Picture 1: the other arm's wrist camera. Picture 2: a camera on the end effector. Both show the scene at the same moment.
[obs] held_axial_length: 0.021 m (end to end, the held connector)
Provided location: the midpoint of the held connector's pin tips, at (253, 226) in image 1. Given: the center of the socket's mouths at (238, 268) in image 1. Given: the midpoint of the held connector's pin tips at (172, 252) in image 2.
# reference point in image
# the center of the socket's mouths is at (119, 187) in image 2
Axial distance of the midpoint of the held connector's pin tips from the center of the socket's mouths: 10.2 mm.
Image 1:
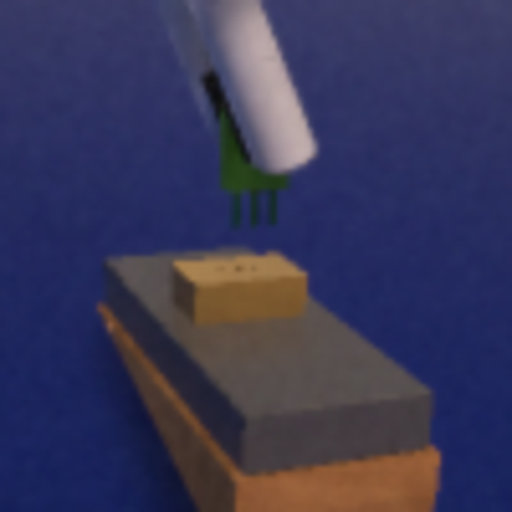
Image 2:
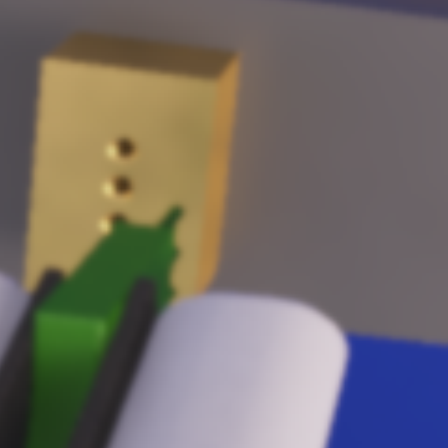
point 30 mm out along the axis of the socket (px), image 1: (241, 110)
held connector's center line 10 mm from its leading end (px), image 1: (254, 171)
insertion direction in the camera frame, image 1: [0.01, 0.97, 0.25]
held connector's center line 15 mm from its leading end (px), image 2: (99, 348)
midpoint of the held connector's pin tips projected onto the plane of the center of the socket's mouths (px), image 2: (207, 198)
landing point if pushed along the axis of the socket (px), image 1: (252, 280)
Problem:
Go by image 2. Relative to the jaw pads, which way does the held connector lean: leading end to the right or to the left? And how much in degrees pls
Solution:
2° right
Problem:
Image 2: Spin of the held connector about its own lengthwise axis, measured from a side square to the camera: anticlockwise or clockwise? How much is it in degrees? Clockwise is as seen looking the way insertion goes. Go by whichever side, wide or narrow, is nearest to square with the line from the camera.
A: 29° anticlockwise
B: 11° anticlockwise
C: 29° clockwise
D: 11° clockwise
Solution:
A
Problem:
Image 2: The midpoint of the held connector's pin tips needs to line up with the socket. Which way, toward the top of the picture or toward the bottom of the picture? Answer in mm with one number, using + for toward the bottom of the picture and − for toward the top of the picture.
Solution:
-1.3
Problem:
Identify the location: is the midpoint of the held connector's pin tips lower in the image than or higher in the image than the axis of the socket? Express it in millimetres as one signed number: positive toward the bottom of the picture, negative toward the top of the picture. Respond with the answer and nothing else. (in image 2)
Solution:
1.3
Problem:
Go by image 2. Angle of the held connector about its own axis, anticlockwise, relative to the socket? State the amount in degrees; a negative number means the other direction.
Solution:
1
